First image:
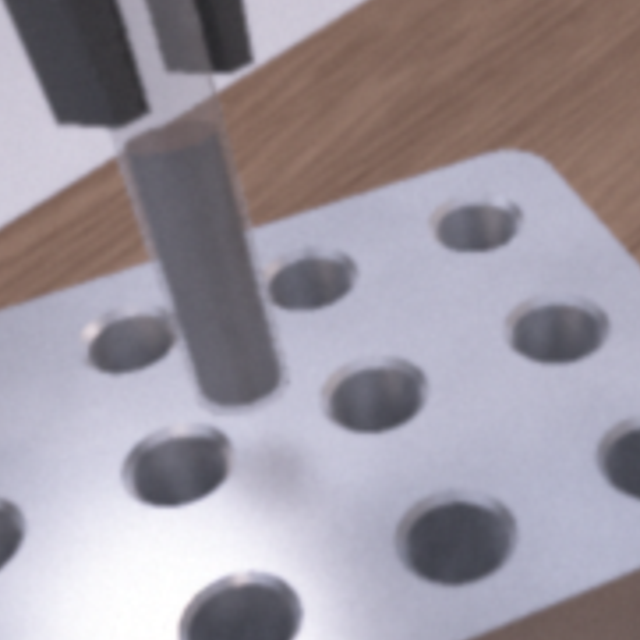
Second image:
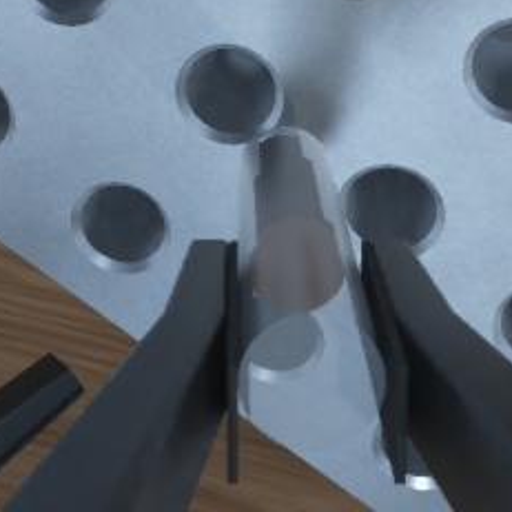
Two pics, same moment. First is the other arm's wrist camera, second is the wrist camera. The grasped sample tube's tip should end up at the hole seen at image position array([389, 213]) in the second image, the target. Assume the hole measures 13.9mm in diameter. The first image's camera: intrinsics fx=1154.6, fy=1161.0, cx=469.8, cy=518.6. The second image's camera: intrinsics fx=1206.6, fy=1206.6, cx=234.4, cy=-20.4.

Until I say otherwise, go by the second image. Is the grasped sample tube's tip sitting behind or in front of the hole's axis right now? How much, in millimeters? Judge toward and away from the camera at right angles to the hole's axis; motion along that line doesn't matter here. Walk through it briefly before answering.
The second image: tip at (283, 170), hole at (389, 213)
The first image: tip at (244, 392), hole at (374, 393)
Let g be the gap along the axis, d the offset away from the second image's camera, and s the offset to the right in the second image
s ≈ -16.3 mm
In the second image it looks -3.9 mm out along the axis: 0.5 g + 0.86 d + 0.08 s = -3.9
In the first image it looks 3.2 mm out along the axis: 0.72 g - 0.52 d + 0.45 s = 3.2
Solving: g = 8.8 mm, d = -8.1 mm
Answer: in front, 8.1 mm
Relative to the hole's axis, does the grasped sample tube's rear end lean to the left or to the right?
right
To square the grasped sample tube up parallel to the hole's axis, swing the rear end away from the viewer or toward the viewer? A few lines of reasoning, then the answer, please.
If it were straight, the grasped sample tube would be seen about 29° from end-on
It's seen about 18° from end-on
Its rear end leans 29 - 18 = 11° toward the viewer, so its tip points away from the viewer
Answer: away
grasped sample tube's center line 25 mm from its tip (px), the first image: (194, 220)
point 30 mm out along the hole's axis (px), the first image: (343, 224)
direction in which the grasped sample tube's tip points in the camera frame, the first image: [0.14, 0.80, 0.59]
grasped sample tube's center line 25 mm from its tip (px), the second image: (292, 232)
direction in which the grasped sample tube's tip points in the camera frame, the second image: [0.00, -0.15, 0.99]
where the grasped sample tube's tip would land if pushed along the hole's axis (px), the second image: (292, 142)
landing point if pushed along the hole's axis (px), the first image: (257, 436)
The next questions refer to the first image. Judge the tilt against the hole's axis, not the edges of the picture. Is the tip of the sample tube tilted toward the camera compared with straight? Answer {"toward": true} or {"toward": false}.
{"toward": true}
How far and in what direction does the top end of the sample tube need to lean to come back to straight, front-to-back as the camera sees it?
15° toward the camera
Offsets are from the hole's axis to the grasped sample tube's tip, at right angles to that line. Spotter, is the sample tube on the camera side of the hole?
Yes
